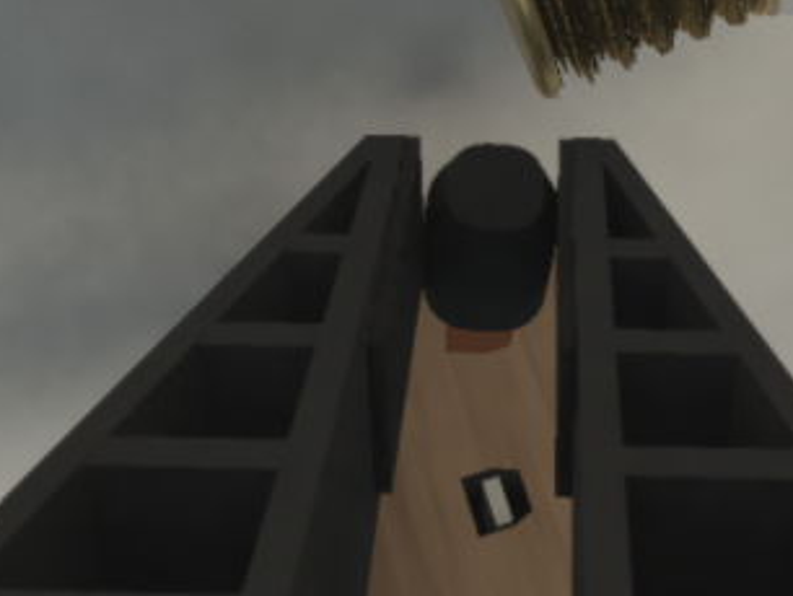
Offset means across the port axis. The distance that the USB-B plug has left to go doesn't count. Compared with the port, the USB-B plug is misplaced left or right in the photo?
Left
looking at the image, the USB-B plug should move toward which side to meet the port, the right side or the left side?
the right side
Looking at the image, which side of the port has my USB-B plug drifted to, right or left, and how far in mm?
Left, 2.3 mm
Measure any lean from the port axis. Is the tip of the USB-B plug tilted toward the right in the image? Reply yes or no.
no
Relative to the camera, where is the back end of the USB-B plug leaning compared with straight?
Toward the camera
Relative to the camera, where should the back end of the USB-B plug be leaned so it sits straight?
Away from the camera
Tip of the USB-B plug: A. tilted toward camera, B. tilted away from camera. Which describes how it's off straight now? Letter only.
B
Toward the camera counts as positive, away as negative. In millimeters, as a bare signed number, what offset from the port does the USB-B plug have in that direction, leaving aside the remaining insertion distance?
-4.1
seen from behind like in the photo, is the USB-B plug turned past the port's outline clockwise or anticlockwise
clockwise
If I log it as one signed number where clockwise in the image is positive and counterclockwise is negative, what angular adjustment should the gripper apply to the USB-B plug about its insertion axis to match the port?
-20°
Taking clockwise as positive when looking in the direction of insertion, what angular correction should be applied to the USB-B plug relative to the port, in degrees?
-20°
